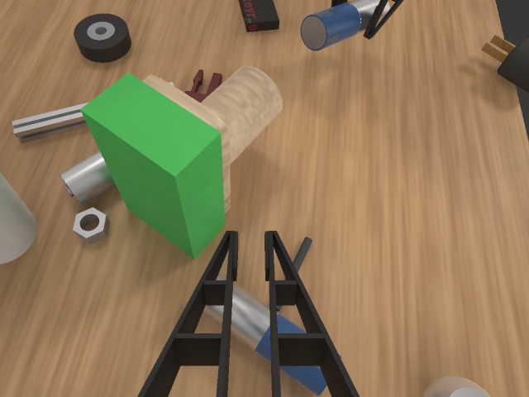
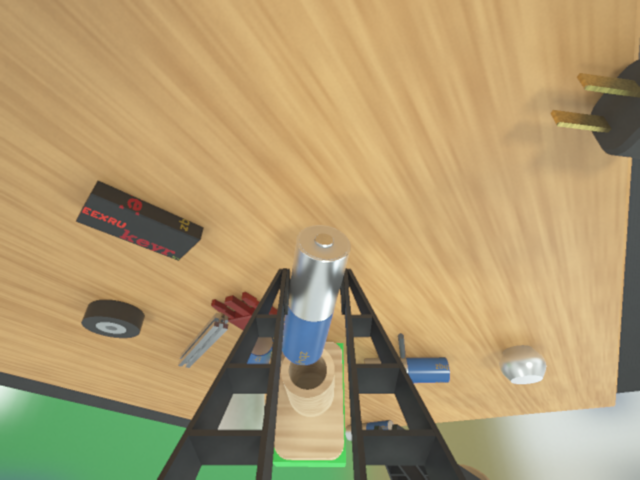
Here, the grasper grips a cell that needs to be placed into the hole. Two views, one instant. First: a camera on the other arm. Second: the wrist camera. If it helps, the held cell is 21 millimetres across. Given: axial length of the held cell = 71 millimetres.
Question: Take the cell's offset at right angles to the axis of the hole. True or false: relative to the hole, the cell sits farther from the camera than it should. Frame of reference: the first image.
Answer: False
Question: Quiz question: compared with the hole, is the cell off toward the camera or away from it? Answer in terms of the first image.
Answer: Toward it
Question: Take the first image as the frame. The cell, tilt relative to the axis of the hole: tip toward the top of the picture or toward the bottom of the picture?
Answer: Up
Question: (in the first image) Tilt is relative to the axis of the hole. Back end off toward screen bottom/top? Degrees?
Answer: Toward screen bottom, 15°
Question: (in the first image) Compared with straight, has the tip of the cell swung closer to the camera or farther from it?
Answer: closer
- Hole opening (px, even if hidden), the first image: (258, 92)
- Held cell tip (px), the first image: (313, 33)
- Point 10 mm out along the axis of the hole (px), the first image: (268, 82)
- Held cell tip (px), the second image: (302, 346)
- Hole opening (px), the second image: (307, 369)
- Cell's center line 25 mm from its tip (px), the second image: (308, 315)
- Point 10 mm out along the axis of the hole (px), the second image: (307, 364)
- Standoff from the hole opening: 54.7 mm
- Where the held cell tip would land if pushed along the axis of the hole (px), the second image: (307, 378)
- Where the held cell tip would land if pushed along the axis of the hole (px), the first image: (259, 85)
